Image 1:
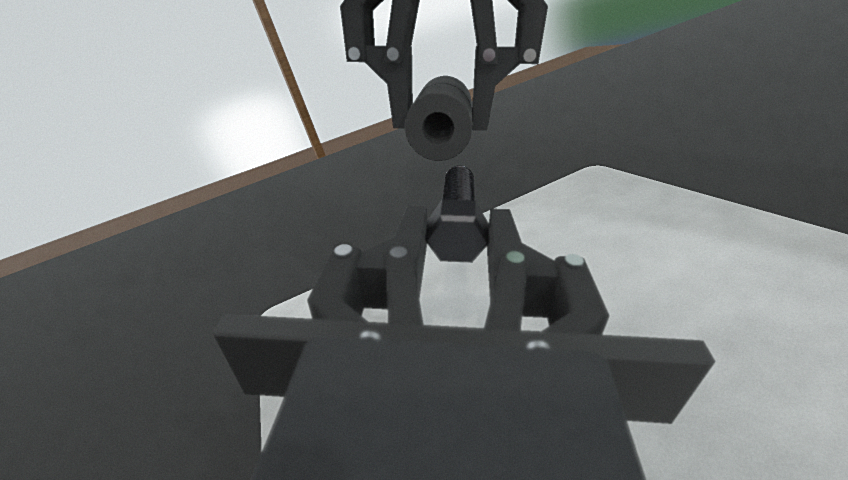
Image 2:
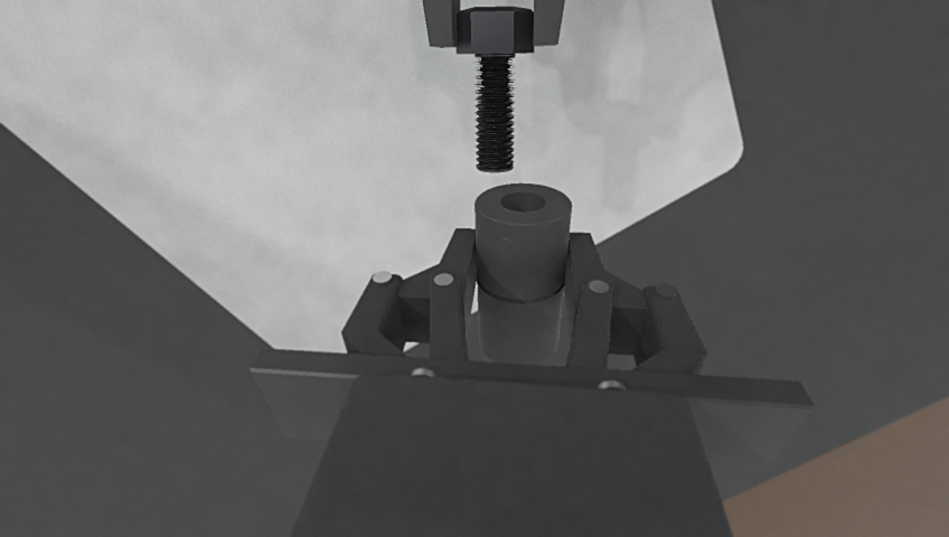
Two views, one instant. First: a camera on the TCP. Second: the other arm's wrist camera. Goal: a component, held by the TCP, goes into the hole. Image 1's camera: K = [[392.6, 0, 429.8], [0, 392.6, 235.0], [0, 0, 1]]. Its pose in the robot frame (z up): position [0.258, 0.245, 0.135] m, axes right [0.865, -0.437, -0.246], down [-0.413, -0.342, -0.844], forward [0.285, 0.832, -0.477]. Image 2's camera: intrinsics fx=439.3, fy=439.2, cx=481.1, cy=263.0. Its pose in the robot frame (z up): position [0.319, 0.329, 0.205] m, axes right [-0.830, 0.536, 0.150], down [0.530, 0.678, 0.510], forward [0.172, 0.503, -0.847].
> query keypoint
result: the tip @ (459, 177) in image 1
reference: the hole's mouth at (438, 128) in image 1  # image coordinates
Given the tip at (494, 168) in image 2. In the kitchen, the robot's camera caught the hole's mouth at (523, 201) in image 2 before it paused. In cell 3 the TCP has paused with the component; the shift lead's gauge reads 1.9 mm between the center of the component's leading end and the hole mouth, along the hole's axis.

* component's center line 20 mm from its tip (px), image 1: (458, 204)
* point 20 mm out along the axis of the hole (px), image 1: (434, 142)
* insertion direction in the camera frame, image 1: [0.09, -0.48, 0.87]
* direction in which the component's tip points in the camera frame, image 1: [0.08, -0.60, 0.80]
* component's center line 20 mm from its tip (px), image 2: (494, 99)
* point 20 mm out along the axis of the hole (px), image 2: (525, 127)
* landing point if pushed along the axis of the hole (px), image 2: (494, 174)
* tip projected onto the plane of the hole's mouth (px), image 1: (459, 176)

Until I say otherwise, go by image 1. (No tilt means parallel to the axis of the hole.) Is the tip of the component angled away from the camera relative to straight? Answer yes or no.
no

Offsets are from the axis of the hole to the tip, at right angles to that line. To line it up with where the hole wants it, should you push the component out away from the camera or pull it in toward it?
Pull in

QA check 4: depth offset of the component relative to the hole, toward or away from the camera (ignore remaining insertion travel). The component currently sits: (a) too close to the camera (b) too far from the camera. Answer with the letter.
b

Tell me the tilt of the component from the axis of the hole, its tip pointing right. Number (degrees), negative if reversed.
-1

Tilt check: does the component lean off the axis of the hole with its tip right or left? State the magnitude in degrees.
1 degree left

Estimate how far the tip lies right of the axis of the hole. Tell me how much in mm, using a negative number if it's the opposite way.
11.2

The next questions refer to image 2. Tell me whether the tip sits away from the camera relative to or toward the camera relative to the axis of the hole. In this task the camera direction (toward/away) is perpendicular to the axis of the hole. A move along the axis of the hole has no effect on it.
away

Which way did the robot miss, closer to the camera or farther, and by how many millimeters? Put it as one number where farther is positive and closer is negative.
+19.7 mm
